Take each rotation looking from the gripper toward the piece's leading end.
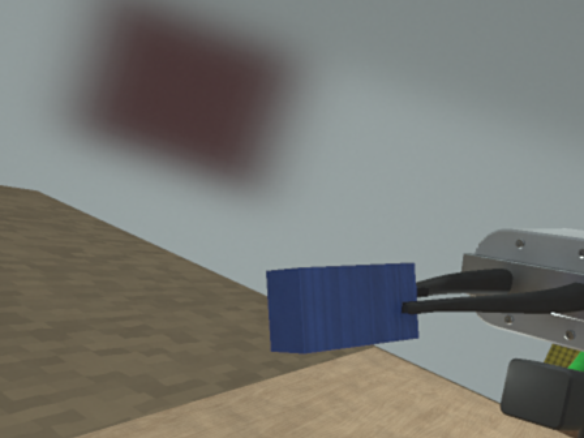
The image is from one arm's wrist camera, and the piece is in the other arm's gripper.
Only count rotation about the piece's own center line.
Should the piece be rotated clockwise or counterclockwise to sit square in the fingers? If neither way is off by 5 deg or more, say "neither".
Counterclockwise

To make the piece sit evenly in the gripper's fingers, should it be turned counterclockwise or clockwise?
Counterclockwise
